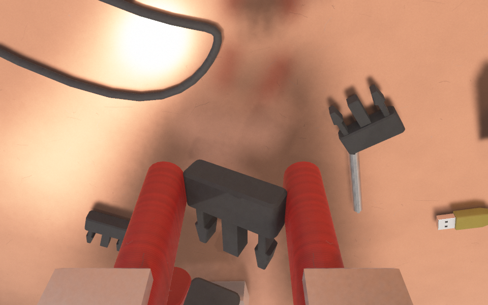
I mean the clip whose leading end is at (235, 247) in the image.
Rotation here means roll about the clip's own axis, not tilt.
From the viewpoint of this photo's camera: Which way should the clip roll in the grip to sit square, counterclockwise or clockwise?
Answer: Counterclockwise
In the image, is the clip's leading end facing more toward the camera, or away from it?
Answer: Away
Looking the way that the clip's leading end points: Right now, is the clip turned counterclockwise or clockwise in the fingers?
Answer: Clockwise
